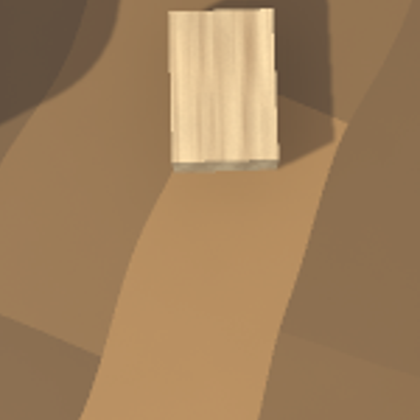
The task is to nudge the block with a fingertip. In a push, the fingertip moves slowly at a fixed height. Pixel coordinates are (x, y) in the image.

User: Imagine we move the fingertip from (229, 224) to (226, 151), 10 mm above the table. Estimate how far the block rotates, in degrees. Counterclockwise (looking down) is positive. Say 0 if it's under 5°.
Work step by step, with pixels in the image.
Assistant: In the image, it goes mostly up.
The center of mass is at (223, 91).
The push's line passes through the center of mass.
Pushing up, through the center of mass, slides it with almost no turn.
Answer: 0
